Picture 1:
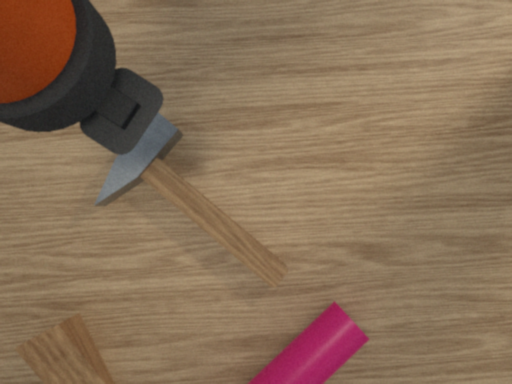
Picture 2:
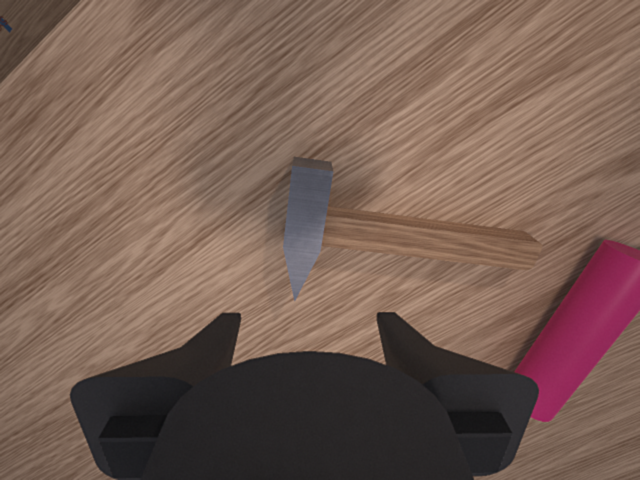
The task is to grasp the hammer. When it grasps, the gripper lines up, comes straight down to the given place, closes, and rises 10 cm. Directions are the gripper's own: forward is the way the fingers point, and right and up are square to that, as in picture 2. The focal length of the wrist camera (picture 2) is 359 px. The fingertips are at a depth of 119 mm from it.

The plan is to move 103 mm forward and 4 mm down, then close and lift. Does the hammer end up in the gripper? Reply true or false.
false
